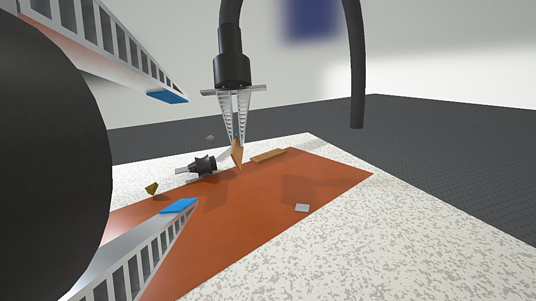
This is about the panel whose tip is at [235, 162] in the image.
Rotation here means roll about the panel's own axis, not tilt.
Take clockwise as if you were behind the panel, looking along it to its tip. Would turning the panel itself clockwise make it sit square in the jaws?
no
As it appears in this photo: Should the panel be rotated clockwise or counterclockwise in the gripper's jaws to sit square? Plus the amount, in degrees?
clockwise, 16.7 deg
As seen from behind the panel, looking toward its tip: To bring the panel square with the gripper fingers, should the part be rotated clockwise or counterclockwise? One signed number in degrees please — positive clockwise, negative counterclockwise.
-16.7
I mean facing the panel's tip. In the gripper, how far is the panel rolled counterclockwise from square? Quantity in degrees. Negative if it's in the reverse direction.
16.7
